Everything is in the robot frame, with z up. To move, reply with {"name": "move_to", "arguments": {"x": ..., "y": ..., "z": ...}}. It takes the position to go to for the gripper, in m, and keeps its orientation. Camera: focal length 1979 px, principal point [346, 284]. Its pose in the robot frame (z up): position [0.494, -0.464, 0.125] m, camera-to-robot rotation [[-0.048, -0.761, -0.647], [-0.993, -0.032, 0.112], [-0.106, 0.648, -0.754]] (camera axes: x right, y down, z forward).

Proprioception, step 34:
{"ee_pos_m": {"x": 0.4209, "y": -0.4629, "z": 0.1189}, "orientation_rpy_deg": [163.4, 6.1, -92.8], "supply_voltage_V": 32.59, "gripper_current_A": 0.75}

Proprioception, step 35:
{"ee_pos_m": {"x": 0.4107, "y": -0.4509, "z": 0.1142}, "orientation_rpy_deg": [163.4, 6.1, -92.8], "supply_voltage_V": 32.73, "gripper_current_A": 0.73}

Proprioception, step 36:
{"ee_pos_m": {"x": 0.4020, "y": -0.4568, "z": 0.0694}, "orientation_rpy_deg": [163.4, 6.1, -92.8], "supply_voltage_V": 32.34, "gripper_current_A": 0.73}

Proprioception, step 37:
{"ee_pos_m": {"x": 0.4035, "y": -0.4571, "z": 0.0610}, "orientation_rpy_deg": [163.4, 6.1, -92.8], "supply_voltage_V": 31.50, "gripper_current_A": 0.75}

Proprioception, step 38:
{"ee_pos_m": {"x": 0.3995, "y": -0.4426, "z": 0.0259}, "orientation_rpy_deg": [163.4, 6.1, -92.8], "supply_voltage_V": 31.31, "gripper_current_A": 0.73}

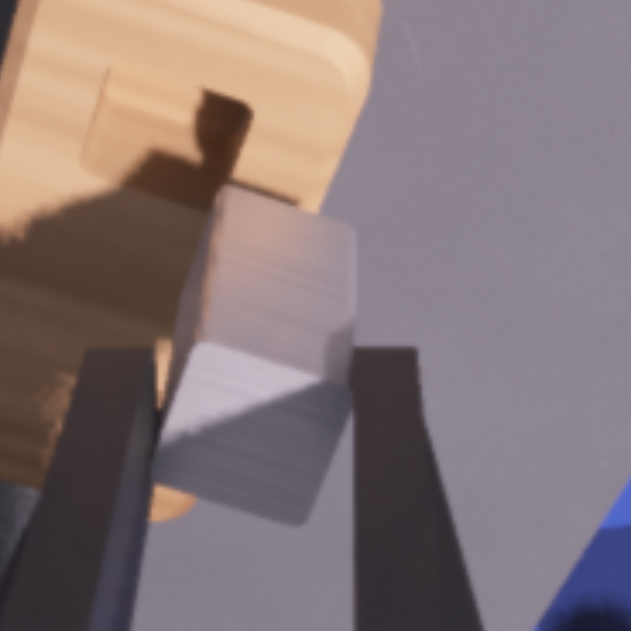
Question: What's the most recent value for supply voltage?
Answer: 31.31 V

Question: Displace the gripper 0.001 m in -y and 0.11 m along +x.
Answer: {"name": "move_to", "arguments": {"x": 0.5095, "y": -0.4436, "z": 0.0259}}

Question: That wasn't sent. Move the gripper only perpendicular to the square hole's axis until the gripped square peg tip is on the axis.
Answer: {"name": "move_to", "arguments": {"x": 0.4038, "y": -0.4329, "z": 0.0259}}
